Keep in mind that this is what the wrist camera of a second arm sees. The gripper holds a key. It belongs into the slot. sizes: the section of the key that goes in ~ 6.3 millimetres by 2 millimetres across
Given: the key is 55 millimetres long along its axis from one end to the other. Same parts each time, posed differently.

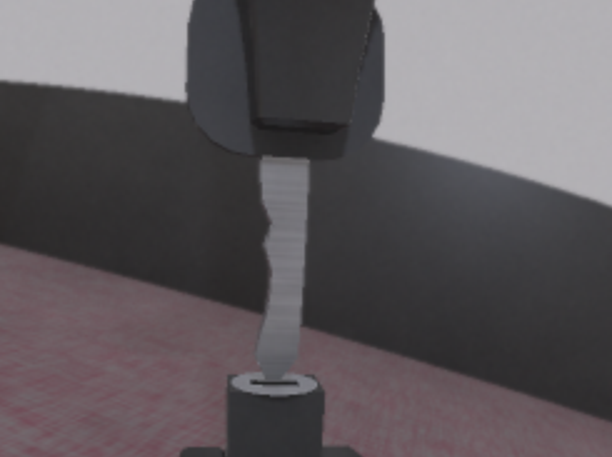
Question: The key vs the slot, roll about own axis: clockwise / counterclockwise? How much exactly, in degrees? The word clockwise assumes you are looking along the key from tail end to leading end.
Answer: 4° counterclockwise
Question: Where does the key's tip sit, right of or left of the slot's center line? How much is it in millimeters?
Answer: 0.3 mm left

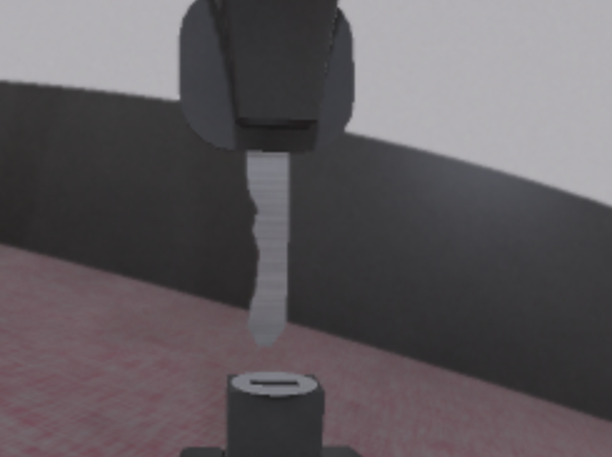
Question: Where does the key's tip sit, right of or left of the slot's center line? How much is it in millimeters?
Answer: 1.7 mm left

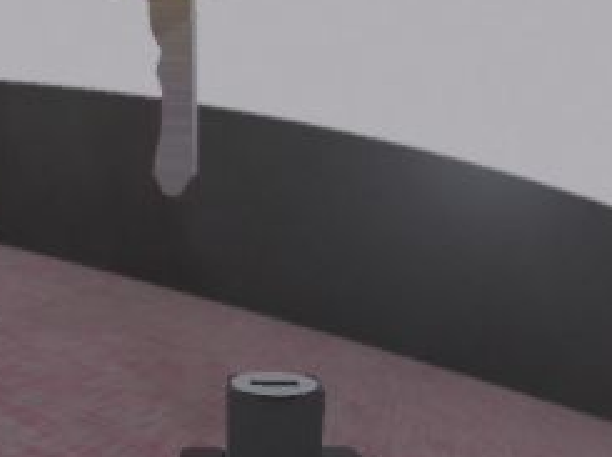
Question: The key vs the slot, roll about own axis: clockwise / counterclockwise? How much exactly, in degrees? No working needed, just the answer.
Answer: 19° clockwise
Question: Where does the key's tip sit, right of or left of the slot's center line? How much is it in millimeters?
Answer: 14.6 mm left

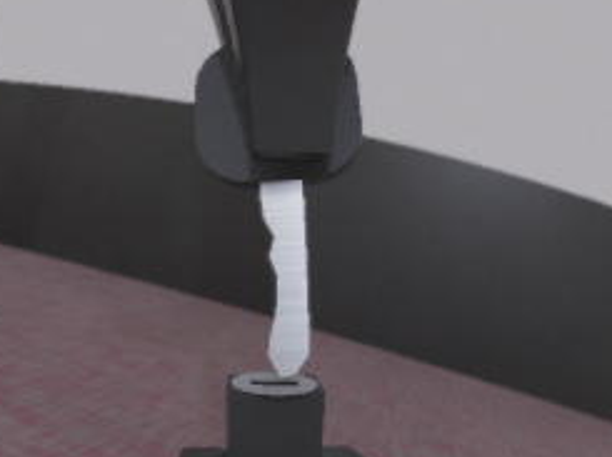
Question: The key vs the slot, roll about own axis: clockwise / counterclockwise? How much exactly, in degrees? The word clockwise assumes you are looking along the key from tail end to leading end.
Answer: 13° clockwise
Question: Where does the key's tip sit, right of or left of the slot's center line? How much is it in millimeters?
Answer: 1.9 mm right

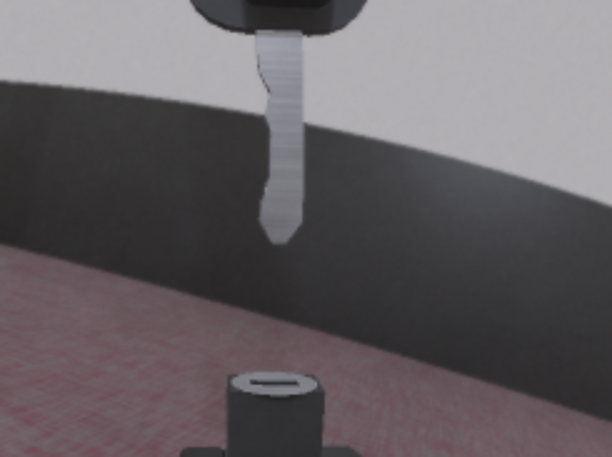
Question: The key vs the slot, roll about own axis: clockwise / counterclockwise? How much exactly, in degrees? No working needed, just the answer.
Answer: 0°
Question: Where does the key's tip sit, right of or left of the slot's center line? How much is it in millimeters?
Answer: 0.0 mm

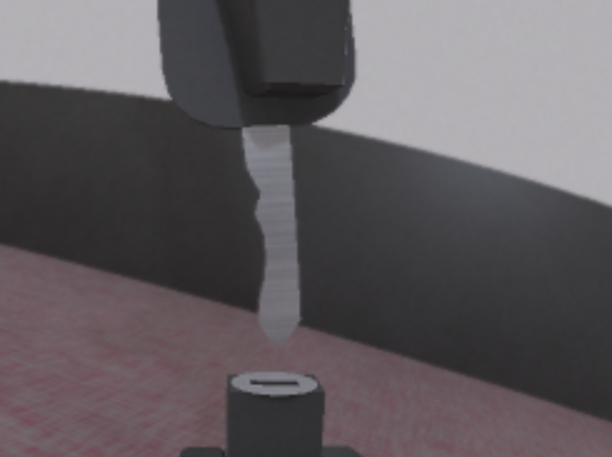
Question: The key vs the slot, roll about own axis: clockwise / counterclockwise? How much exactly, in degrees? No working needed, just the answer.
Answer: 0°
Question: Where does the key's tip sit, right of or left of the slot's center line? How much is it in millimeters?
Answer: 0.3 mm right

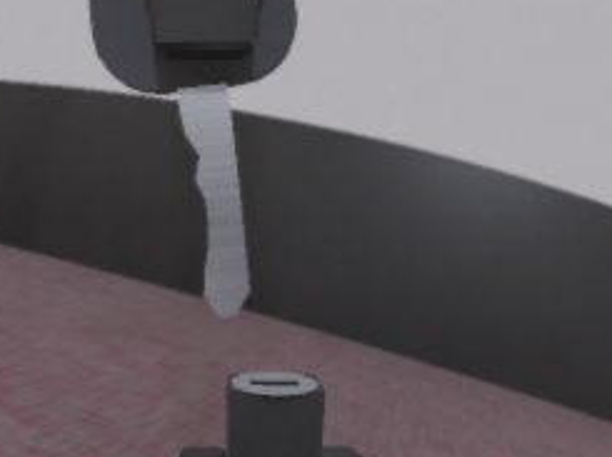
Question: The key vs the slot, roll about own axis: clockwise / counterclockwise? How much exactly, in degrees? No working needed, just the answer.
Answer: 3° clockwise
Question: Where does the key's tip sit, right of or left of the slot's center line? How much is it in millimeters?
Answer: 6.5 mm left

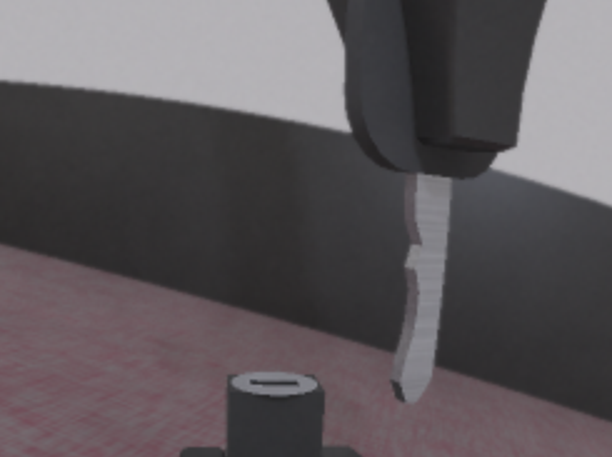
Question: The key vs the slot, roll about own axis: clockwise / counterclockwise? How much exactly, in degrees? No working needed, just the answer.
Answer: 26° counterclockwise
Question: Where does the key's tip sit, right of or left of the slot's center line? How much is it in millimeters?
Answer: 18.3 mm right
